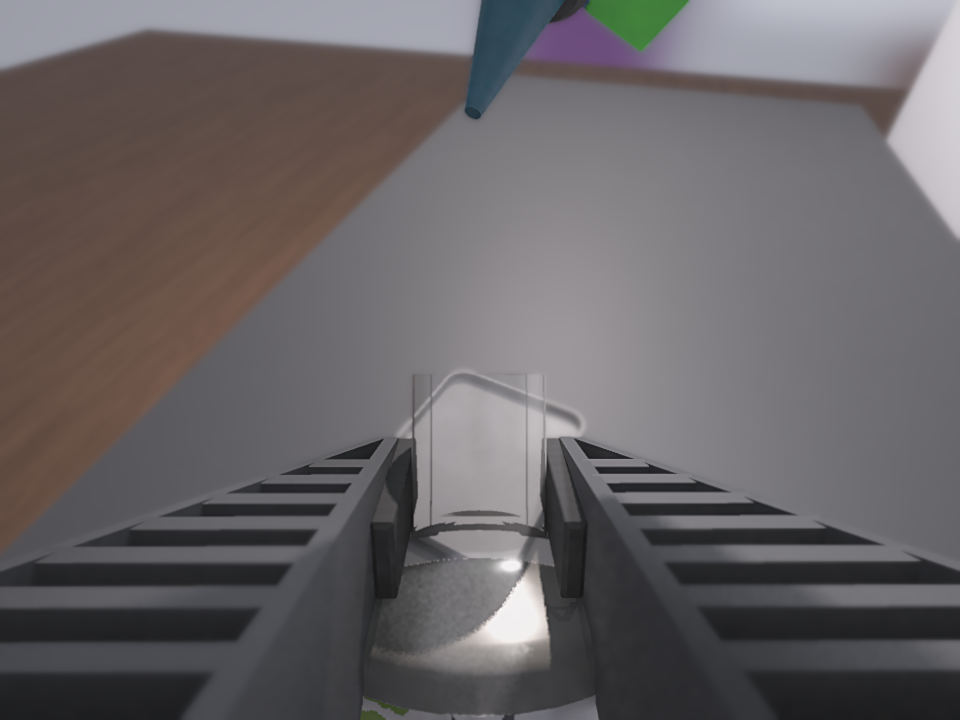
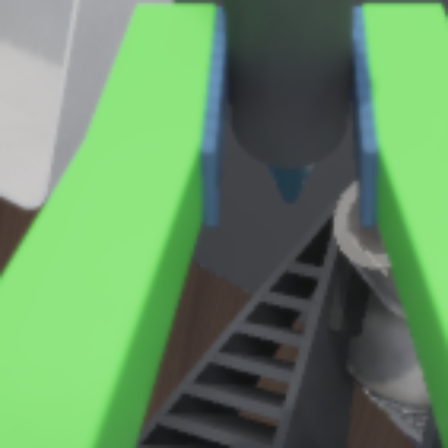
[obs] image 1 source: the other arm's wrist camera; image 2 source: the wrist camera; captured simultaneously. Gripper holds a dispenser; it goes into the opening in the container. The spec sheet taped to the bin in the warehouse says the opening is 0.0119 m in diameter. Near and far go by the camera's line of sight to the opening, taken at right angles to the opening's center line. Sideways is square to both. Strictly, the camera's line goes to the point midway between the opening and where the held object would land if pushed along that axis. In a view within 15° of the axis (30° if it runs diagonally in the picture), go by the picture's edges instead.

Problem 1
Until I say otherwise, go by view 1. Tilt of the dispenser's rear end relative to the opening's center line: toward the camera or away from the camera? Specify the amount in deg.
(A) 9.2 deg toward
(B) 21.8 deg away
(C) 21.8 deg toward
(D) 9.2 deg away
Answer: D

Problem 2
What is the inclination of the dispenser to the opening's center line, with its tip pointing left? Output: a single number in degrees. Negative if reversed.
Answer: 19.7

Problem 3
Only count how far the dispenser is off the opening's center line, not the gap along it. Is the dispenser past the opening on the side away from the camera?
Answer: No

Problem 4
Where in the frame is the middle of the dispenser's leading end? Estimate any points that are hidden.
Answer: (472,113)

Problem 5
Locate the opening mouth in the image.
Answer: (478,374)

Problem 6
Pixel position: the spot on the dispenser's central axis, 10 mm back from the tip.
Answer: (503,35)

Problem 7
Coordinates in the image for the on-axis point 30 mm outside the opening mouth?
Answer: (478,133)

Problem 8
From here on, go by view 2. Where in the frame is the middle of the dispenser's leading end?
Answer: (290,197)

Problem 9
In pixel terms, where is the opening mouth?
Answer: (384,216)

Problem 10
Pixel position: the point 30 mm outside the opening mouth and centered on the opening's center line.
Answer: (313,116)

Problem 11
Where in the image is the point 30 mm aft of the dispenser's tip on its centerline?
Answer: (289,62)

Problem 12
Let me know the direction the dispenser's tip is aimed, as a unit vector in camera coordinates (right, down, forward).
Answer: [0.00, 0.69, 0.73]

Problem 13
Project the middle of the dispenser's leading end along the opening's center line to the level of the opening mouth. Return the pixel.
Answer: (359,282)

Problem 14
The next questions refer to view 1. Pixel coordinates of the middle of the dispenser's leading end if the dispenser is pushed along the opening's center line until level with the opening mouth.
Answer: (472,373)
